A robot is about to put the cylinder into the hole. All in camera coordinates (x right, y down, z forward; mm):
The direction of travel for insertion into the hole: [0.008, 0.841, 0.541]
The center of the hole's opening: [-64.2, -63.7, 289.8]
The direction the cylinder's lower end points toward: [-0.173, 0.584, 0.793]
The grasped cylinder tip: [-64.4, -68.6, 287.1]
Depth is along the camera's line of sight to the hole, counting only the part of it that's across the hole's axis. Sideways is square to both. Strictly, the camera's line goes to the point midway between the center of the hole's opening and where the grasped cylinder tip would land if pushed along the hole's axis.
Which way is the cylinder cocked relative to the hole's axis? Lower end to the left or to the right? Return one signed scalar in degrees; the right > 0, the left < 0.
-5
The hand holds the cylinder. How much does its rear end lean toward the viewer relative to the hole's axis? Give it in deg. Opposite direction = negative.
23
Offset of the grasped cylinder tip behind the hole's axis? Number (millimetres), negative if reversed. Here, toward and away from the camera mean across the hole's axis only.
0.4
